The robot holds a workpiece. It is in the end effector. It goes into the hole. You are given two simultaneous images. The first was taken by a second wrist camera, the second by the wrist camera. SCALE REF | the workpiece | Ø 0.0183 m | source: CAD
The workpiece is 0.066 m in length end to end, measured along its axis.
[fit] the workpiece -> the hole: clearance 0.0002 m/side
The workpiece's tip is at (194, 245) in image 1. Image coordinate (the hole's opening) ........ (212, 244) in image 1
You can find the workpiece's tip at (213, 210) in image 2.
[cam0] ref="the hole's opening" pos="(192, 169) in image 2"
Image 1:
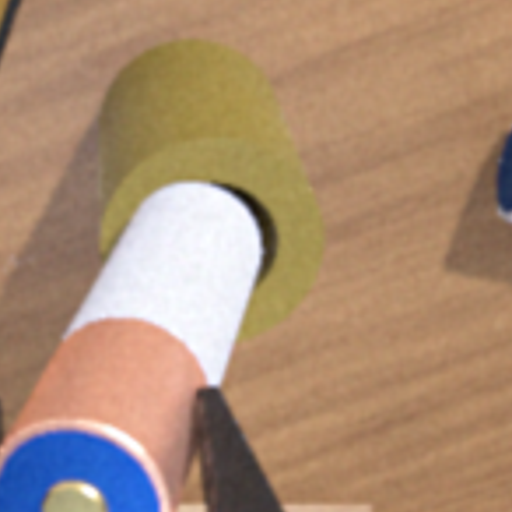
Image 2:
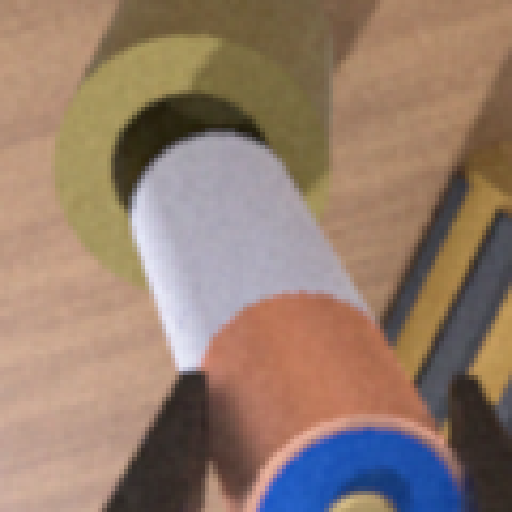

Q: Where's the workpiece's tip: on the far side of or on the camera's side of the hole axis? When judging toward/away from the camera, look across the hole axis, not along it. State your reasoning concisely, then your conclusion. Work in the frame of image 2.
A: Image 2: tip at (213, 210), hole at (192, 169)
Image 1: tip at (194, 245), hole at (212, 244)
Let g be the gap along the axis, d the offset away from image 2's camera, and s the offset to the right in image 2
s ≈ 3.4 mm
In image 2 it looks 3.8 mm out along the axis: 0.34 g + 0.94 d - 0.02 s = 3.8
In image 1 it looks -0.4 mm out along the axis: 0.41 g - 0.85 d - 0.32 s = -0.4
Solving: g = 5.8 mm, d = 2.0 mm
Final answer: Far side
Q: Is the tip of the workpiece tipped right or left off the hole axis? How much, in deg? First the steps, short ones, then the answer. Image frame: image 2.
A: Tip at (213, 210)
50 mm back along its center line: (314, 430)
If it were straight, that would be at (173, 423)
The difference has a component of 139.8 px right
At about 11.82 px/mm, that's 139.8 / 11.82 = 11.8 mm
Its rear end leans asin(11.8 / 50) = 14° that way, so its tip points left
Final answer: Left, 14°
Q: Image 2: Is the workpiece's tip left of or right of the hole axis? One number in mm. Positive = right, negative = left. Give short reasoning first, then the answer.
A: Tip at (213, 210), hole at (192, 169)
Gap along the axis ≈ 6.0 mm
Pushed straight in, it lands at (217, 191)
Its miss has a component of 29.4 px right
Scale that way ≈ 8.74 px/mm
Offset = 29.4 / 8.74 = 3.4 mm
Final answer: +3.4
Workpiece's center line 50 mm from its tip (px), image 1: (112, 428)
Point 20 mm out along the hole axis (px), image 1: (224, 307)
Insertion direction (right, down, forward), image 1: [-0.04, -0.34, 0.94]
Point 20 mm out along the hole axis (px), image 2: (176, 234)
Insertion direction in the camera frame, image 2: [0.02, -0.24, 0.97]
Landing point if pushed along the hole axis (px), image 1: (191, 228)
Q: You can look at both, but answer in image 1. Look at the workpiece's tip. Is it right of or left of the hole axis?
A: Left
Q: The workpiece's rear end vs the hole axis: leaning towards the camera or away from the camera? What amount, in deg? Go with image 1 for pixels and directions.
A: Towards, 3°
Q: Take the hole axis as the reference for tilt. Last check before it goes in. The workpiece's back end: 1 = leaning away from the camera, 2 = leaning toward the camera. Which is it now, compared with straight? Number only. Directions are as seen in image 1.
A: 2
